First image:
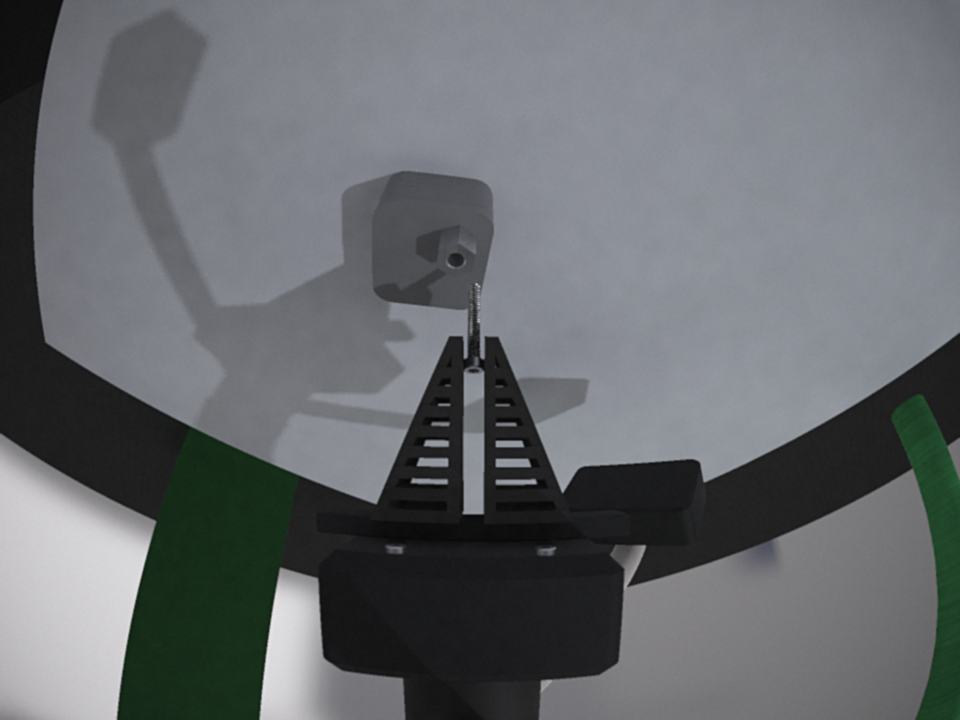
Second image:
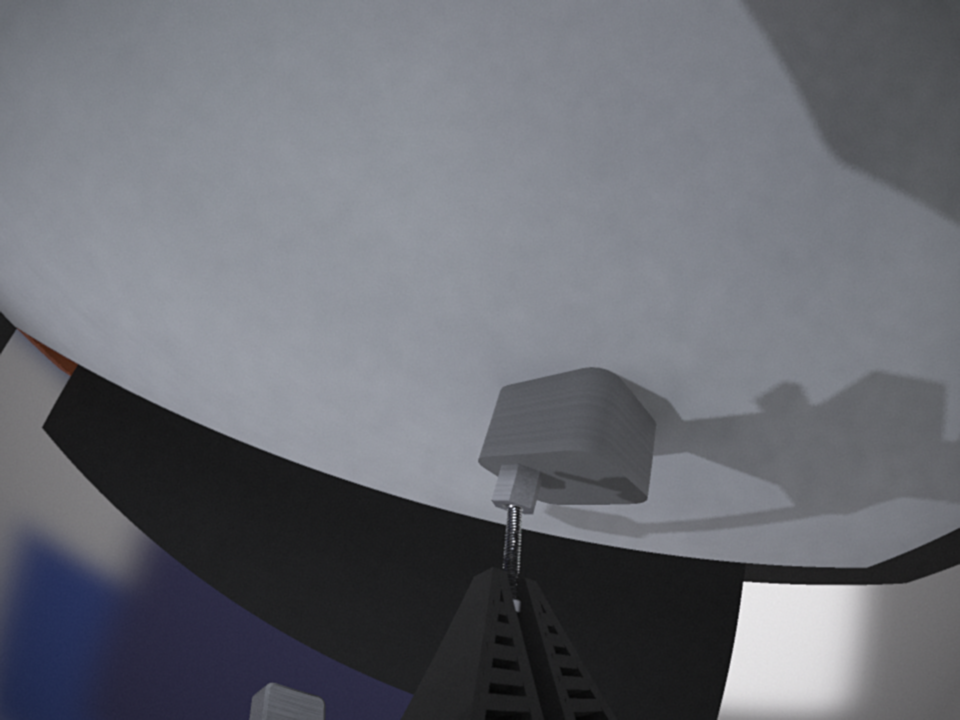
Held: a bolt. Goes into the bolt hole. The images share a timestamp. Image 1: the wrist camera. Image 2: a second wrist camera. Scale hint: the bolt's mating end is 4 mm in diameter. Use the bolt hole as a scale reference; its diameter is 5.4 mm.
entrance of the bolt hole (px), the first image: (455, 260)
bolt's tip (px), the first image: (474, 286)
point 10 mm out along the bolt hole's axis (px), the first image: (454, 280)
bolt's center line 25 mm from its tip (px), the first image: (473, 358)
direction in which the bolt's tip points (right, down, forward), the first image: [0.00, -0.92, 0.40]
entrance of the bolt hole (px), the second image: (512, 507)
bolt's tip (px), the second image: (515, 507)
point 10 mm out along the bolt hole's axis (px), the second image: (502, 540)
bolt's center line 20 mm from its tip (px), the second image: (510, 580)
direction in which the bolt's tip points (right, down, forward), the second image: [0.10, -0.67, 0.74]
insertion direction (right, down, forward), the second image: [0.29, -0.80, 0.53]
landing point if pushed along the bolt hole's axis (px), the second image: (517, 499)
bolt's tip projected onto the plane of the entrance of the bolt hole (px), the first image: (474, 281)

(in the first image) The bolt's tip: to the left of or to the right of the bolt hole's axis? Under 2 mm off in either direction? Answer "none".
right

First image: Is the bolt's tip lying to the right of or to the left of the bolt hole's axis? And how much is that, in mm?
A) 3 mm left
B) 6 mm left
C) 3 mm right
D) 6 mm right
D

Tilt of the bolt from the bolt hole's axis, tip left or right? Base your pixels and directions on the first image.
left

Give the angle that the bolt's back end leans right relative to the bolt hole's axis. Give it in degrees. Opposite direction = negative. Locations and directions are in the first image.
+2

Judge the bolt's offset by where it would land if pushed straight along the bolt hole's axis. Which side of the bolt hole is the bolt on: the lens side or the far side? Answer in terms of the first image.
the far side

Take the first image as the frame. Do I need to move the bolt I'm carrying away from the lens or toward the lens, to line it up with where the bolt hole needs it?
I need to move it toward the lens.

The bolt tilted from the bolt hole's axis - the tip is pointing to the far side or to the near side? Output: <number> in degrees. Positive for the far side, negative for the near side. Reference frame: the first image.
-18

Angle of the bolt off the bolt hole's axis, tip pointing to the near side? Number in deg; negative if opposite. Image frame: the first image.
+18
